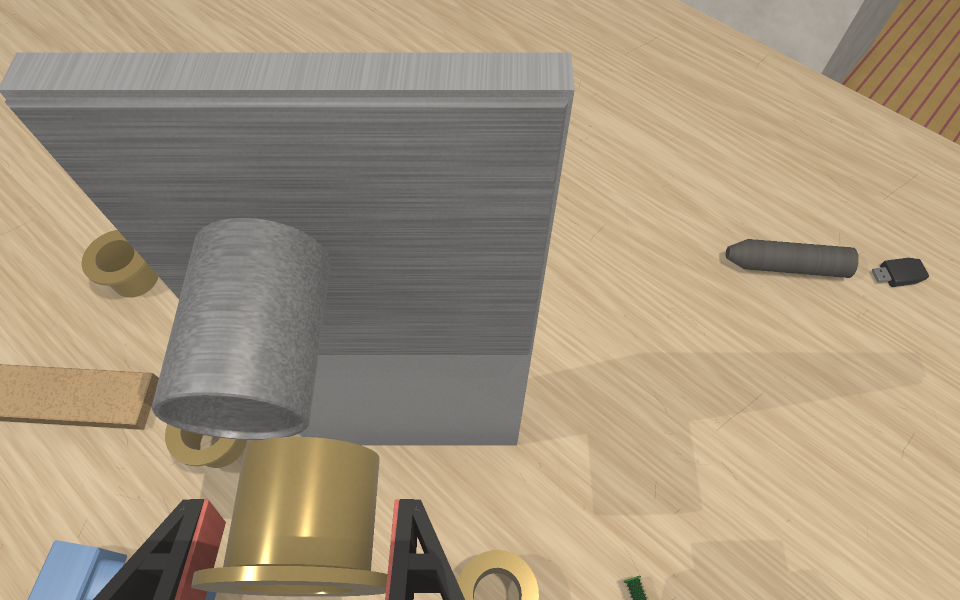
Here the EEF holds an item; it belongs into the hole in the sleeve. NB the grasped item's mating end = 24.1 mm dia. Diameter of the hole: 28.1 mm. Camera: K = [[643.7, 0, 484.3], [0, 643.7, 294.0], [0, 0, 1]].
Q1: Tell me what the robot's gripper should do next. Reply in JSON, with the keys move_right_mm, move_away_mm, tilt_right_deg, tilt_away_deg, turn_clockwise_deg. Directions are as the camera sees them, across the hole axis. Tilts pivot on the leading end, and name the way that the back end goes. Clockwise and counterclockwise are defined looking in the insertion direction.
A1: {"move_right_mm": -15.9, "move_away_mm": 16.6, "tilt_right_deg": 0, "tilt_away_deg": 0, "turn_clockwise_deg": 0}
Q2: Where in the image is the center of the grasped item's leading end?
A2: [313, 455]
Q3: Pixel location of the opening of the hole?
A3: [232, 419]
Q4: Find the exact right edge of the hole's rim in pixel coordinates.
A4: [302, 426]
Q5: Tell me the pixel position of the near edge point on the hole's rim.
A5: [232, 398]
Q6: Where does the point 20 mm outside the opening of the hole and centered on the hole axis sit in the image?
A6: [213, 521]
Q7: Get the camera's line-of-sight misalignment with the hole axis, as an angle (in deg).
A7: 74°
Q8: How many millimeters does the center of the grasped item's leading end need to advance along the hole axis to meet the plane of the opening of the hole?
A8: 10.2 mm
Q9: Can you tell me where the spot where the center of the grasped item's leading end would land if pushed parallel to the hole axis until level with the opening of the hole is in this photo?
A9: [320, 402]
